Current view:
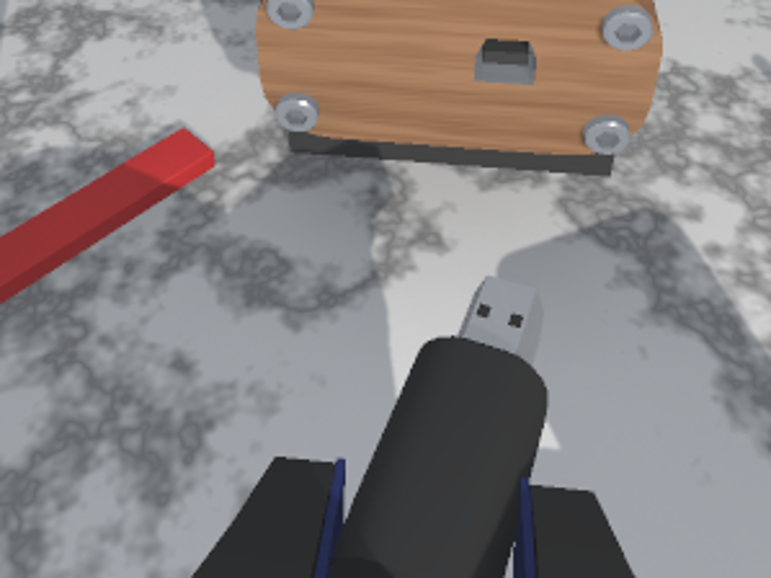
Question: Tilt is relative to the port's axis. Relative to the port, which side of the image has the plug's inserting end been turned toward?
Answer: Right
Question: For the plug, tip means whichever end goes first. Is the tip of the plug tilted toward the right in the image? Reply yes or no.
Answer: yes
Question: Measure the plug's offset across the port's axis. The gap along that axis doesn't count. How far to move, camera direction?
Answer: 6.4 mm toward the camera.
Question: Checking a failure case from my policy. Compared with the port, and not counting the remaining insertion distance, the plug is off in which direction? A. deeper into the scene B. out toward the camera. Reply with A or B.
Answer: A
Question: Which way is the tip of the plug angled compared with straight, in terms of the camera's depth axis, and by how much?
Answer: Away from the camera, 11°
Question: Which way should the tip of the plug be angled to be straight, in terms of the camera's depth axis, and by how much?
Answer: Toward the camera, 11°
